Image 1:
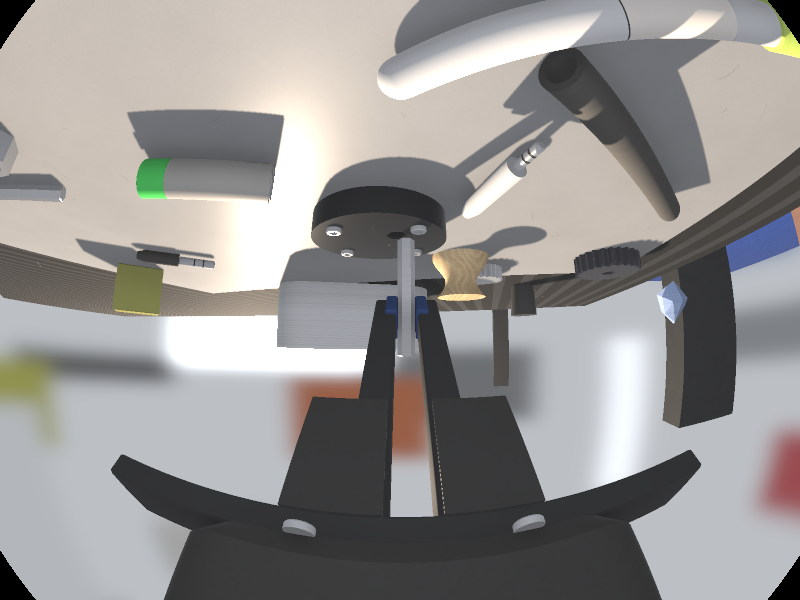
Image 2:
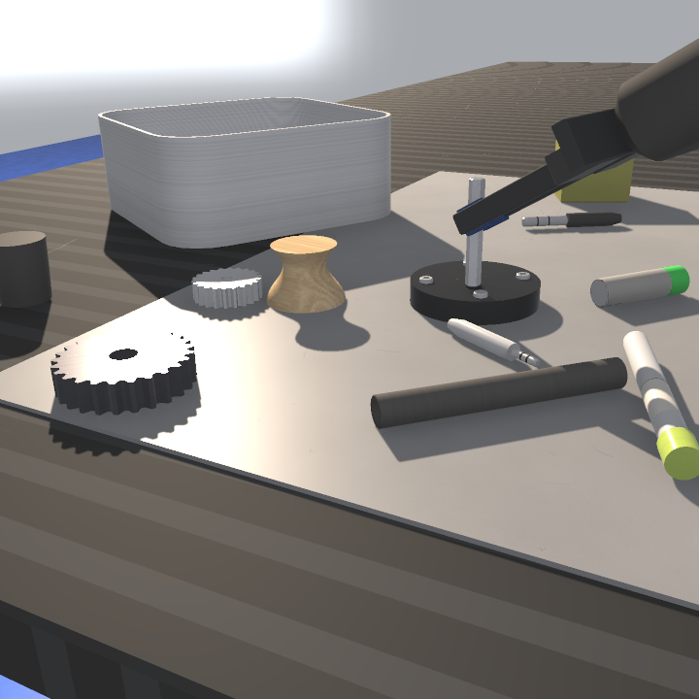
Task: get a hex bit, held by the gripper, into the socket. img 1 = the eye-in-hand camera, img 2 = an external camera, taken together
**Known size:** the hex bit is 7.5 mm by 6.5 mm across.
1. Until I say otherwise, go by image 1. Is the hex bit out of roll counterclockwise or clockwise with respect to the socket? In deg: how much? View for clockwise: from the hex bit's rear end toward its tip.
0 degrees
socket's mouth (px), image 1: (397,235)
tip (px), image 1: (406,239)
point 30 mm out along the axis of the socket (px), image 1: (397,301)
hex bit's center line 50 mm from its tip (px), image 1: (406,353)
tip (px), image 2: (472,284)
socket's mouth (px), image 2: (475,286)
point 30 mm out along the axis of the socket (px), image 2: (478,226)
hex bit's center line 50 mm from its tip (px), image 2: (477,180)
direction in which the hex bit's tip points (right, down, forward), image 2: [0.02, 0.92, 0.40]
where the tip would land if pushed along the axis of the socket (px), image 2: (472,289)
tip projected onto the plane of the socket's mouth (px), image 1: (406,234)
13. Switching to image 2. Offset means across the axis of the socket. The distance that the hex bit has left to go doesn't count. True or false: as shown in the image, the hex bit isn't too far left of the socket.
False
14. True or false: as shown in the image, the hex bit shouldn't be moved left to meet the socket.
True
